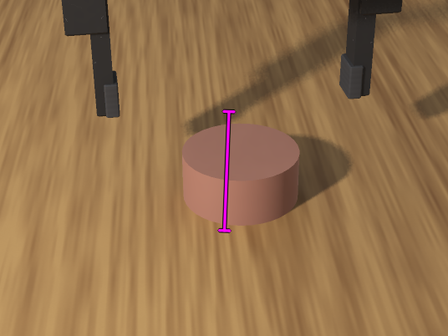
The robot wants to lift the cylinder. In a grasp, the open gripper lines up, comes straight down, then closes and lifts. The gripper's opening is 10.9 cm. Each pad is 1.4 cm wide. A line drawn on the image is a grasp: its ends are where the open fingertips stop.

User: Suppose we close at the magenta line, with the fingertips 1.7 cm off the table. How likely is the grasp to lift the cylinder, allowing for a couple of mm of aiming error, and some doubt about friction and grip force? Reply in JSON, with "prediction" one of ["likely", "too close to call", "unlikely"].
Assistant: {"prediction": "likely"}
